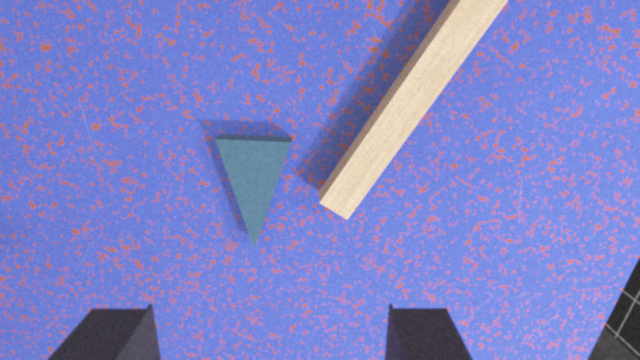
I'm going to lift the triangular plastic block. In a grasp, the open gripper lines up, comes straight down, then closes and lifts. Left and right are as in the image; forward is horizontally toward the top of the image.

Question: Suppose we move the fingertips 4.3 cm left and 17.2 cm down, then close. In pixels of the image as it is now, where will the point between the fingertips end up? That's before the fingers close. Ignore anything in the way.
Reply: (236, 155)

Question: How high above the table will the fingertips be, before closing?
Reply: 0.2 cm

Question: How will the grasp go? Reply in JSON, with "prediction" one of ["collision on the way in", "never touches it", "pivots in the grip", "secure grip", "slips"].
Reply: {"prediction": "collision on the way in"}

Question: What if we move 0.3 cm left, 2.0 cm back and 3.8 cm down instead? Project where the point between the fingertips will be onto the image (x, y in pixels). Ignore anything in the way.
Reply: (278, 307)

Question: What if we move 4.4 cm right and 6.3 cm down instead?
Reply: (398, 223)
